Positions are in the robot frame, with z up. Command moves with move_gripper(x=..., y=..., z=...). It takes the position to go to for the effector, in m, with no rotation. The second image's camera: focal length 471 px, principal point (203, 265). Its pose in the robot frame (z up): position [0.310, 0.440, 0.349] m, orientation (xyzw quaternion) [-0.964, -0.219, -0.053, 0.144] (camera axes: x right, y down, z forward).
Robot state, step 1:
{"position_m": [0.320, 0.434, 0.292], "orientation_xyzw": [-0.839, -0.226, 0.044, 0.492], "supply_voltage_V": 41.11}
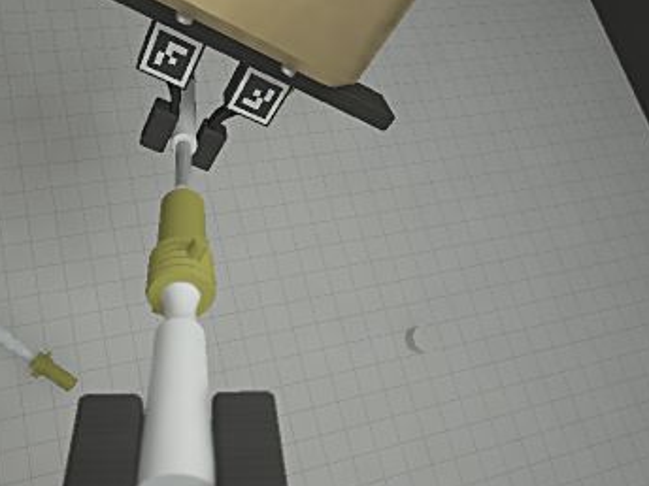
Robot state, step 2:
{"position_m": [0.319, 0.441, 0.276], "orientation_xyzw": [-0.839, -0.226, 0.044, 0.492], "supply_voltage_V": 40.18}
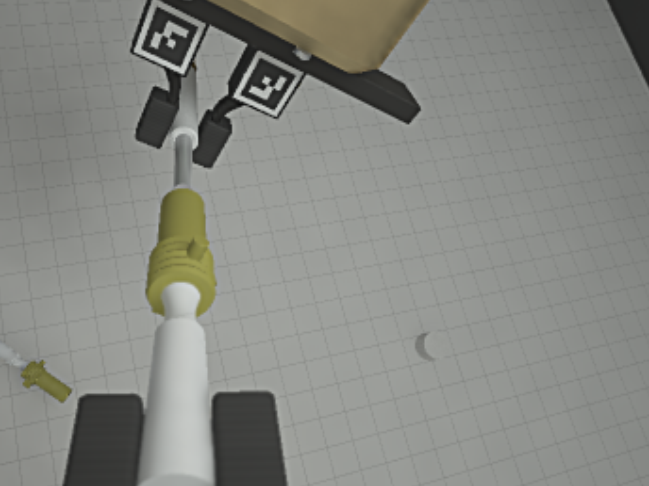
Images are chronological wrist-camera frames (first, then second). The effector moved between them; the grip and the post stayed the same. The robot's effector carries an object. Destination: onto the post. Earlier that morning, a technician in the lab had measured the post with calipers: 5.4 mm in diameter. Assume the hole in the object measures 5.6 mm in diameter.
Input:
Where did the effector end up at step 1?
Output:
[0.320, 0.434, 0.292]
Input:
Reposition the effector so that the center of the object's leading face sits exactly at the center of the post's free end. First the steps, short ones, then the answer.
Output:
Now at [0.319, 0.441, 0.276]
Move by [-0.002, 0.008, -0.008]
x: 0.319 - 0.002 = 0.317
y: 0.441 + 0.008 = 0.449
z: 0.276 - 0.008 = 0.268
Answer: move_gripper(x=0.317, y=0.449, z=0.268)
